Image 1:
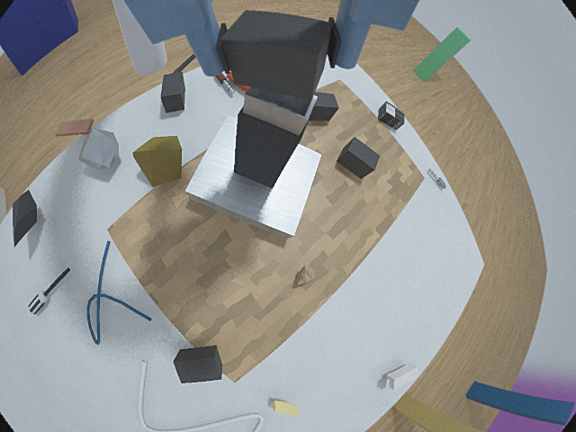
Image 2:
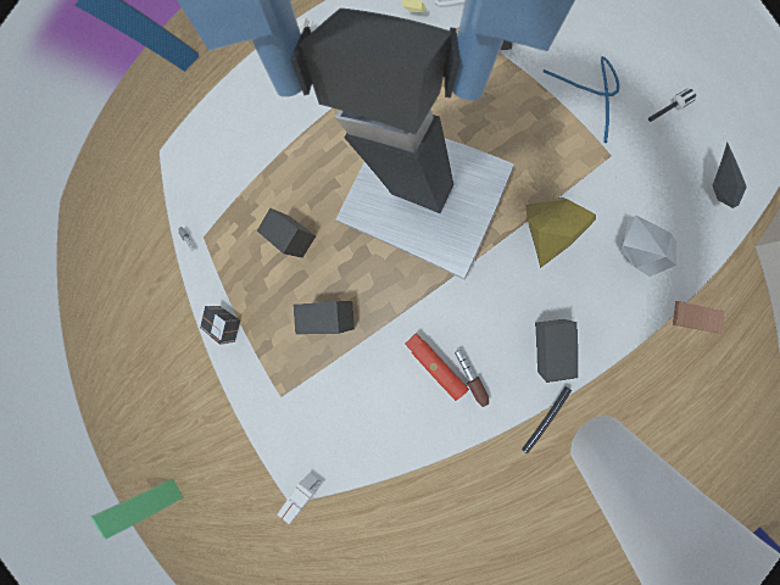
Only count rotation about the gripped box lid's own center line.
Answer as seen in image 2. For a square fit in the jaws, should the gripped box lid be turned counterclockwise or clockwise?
counterclockwise
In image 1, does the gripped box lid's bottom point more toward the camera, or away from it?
away
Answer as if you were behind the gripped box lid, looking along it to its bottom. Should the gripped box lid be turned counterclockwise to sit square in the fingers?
yes
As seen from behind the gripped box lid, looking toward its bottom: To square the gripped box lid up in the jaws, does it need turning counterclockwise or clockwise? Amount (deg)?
22° counterclockwise
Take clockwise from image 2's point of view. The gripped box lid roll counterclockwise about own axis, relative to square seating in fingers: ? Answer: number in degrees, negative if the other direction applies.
-22
